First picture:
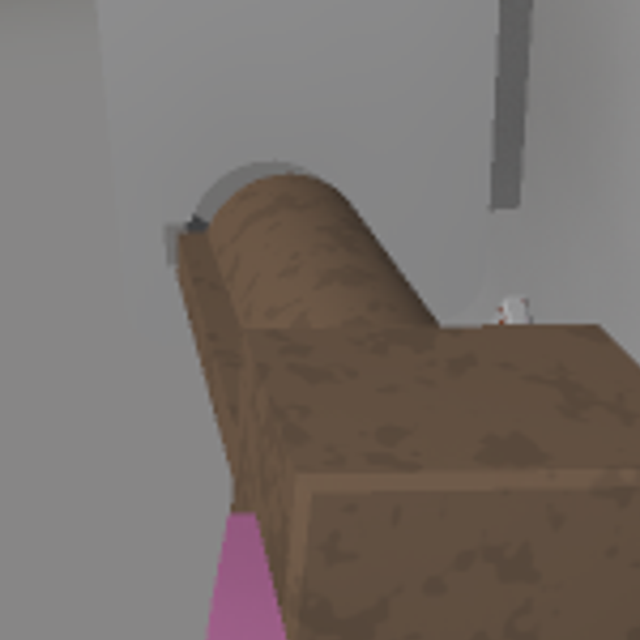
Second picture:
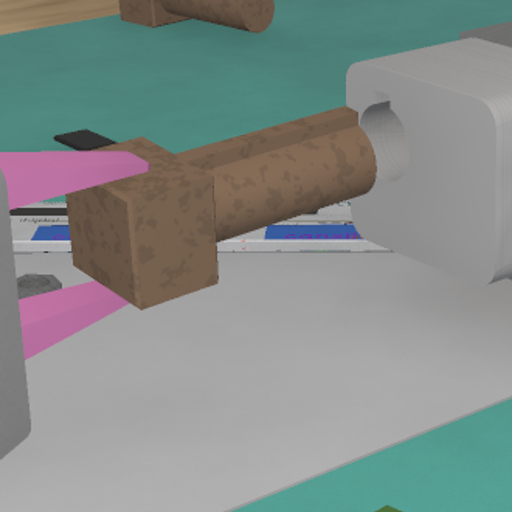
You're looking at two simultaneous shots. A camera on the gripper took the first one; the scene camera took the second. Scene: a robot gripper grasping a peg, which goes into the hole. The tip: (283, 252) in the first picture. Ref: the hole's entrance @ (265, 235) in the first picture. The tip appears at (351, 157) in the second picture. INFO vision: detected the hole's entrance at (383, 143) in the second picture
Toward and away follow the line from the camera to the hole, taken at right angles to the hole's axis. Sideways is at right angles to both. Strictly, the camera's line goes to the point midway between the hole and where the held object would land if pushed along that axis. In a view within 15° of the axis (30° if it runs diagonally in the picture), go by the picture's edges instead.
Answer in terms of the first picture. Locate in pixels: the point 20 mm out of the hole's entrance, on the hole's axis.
(283, 282)
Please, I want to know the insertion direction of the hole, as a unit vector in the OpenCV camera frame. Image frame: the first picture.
[0.00, -0.46, 0.89]
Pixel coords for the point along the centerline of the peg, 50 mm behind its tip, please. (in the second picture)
(224, 196)
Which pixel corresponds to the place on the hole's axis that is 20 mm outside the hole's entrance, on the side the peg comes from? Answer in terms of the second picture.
(336, 155)
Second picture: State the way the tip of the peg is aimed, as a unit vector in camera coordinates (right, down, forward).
[0.70, -0.39, 0.60]
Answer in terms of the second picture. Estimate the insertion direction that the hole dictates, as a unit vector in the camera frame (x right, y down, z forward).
[0.70, -0.36, 0.62]
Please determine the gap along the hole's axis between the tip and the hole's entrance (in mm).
16.4 mm
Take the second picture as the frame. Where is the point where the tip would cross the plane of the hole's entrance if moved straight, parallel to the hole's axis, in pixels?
(390, 147)
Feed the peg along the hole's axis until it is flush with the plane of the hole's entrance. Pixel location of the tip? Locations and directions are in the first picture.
(268, 216)
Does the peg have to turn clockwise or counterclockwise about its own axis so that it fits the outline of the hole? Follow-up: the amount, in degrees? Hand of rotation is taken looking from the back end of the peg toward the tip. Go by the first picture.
Counterclockwise, 6.0°
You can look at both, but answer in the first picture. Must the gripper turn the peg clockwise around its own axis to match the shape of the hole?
No
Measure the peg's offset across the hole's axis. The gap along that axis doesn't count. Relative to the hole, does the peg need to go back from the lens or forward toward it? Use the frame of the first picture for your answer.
Back from the lens, 3.0 mm.
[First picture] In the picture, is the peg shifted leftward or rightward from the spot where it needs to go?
It's shifted rightward.
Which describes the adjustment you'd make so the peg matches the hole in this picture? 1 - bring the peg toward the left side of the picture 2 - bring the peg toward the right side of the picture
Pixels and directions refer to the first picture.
1
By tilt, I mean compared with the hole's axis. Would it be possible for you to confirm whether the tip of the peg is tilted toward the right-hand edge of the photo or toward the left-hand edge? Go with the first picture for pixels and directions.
It is tilted toward the left-hand edge.
